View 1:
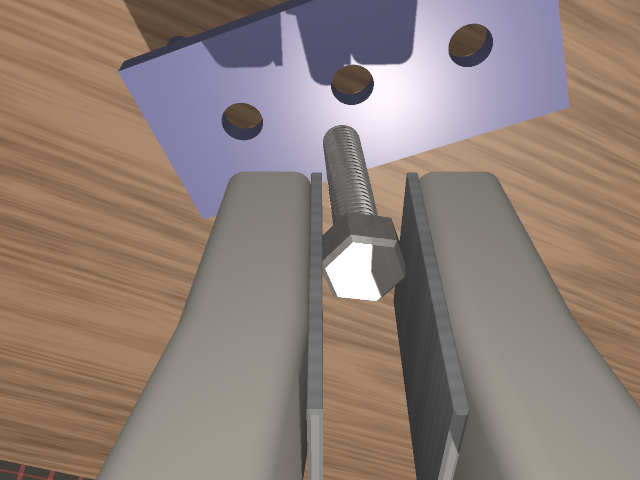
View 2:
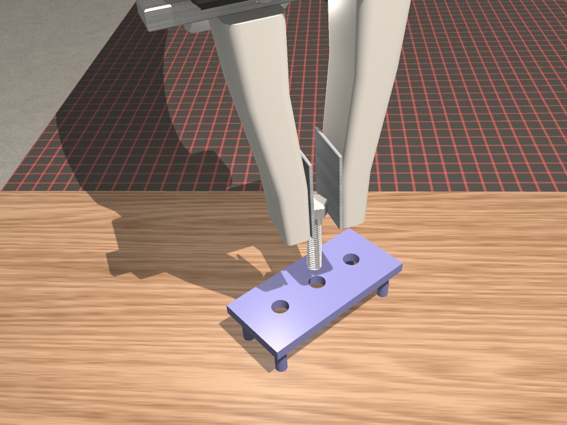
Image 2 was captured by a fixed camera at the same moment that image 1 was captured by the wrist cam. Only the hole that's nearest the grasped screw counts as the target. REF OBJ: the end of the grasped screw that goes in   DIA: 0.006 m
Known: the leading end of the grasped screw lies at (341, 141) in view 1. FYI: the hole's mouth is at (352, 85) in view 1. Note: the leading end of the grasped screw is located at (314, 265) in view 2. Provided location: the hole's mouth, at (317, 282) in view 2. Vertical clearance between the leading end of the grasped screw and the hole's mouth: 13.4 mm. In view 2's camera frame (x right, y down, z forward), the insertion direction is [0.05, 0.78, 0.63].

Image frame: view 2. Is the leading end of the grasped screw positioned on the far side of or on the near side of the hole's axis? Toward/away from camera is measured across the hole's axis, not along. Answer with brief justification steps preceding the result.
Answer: View 2: tip at (314, 265), hole at (317, 282)
View 1: tip at (341, 141), hole at (352, 85)
Let g be the gap along the axis, d the offset away from view 2's camera, and s the offset to the right in view 2
s ≈ -1.1 mm
In view 2 it looks 6.5 mm out along the axis: 0.7 g + 0.71 d = 6.5
In view 1 it looks 8.1 mm out along the axis: 0.41 g - 0.77 d + 0.49 s = 8.1
Solving: g = 13.4 mm, d = -4.1 mm
So: near side

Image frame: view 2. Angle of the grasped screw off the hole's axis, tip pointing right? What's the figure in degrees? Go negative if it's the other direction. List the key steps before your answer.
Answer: Tip at (314, 265)
30 mm back along its center line: (314, 205)
If it were straight, that would be at (312, 207)
The difference has a component of 1.8 px right
At about 2.69 px/mm, that's 1.8 / 2.69 = 0.7 mm
Its back end leans asin(0.7 / 30) = 1° that way, so its tip points left
So: -1

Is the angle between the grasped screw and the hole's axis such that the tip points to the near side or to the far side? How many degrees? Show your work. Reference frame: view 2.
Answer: If it were straight, the grasped screw would be seen about 46° from end-on
It's seen about 48° from end-on
Its back end leans 48 - 46 = 2° to the far side, so its tip points to the near side
So: 2° to the near side
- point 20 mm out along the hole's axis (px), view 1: (361, 143)
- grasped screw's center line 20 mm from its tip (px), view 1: (354, 212)
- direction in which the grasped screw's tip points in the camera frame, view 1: [-0.06, -0.60, 0.80]
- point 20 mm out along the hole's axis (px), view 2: (316, 246)
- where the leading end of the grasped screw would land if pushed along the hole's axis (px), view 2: (314, 289)
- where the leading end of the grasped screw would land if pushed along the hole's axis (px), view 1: (337, 103)

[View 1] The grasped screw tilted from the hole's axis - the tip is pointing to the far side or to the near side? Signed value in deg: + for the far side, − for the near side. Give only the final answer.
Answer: +1

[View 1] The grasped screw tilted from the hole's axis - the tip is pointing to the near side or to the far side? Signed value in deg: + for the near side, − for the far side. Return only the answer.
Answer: -1
